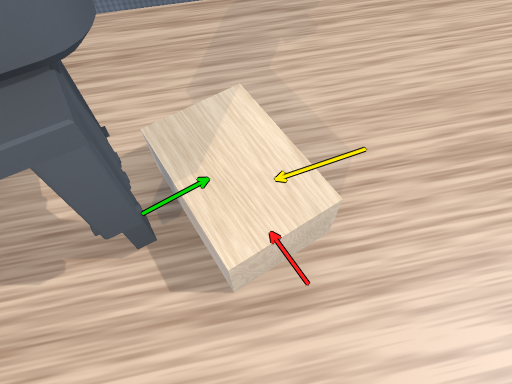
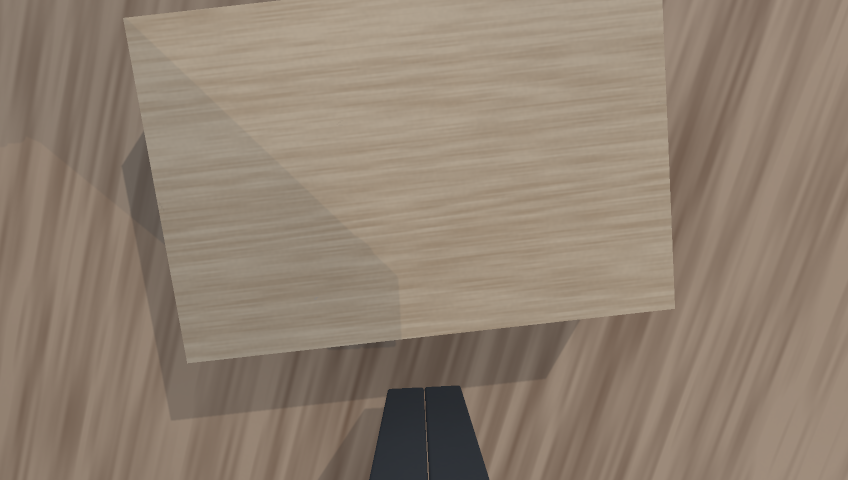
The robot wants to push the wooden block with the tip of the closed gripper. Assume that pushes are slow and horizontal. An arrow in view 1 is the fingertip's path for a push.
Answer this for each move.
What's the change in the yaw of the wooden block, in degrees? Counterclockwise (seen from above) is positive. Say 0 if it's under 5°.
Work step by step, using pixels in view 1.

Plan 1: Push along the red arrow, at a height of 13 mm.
Center of mass: (237, 181)
Path: (307, 283) to (271, 233)
The line of the push goes through the center of mass.
That leaves almost no lever to turn it.
Answer: 0
